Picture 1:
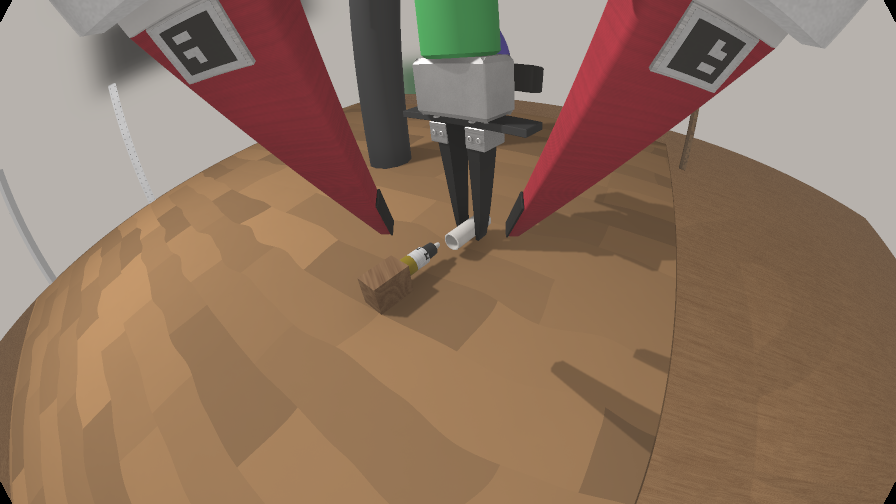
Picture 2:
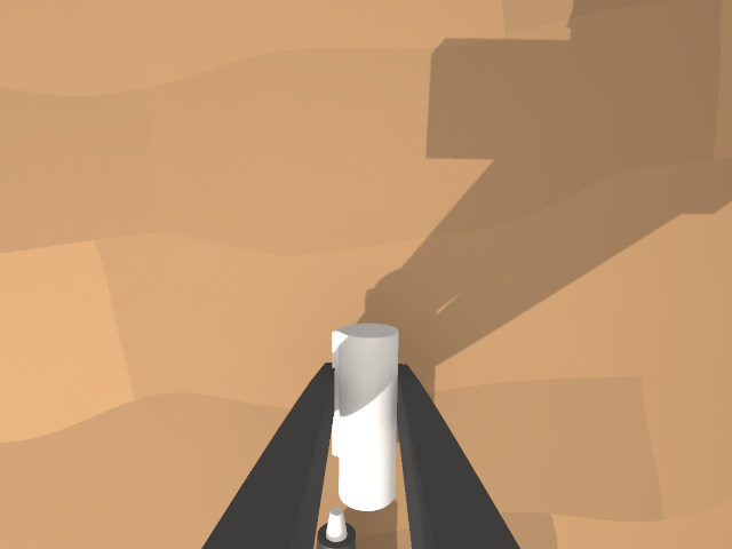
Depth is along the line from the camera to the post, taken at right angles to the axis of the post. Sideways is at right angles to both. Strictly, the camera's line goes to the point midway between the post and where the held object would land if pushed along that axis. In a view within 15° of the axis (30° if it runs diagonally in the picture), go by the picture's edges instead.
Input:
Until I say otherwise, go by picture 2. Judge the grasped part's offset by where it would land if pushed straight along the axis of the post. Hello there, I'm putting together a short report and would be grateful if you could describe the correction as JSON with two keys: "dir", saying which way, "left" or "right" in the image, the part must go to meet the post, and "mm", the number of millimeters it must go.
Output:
{"dir": "left", "mm": 8.8}
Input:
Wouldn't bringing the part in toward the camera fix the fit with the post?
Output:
No
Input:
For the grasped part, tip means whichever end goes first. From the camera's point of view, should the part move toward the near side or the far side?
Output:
Toward the far side.
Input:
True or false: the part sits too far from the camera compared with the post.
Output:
False
